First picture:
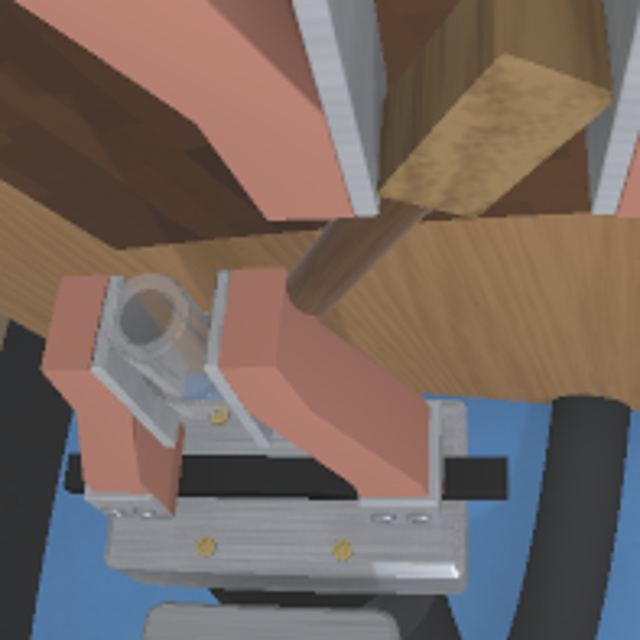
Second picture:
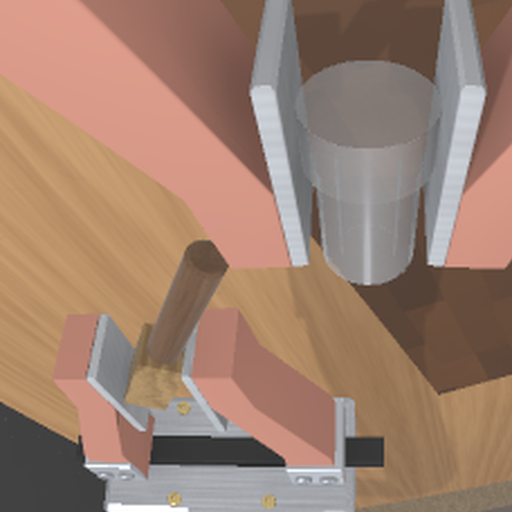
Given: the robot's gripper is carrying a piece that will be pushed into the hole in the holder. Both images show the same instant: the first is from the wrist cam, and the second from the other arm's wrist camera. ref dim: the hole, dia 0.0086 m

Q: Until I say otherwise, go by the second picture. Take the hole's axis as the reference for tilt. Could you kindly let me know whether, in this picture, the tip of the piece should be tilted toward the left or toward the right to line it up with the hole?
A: The tip should be tilted toward the left.
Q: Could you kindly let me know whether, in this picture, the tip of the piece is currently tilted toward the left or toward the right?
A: The tip is tilted toward the right.
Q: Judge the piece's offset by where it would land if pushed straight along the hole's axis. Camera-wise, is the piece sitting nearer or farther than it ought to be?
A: farther
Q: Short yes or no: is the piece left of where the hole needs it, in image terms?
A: Yes
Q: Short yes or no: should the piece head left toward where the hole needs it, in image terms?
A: No
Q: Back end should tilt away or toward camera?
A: toward
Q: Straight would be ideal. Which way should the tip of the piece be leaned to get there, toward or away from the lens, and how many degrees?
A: Away from the lens, 7°
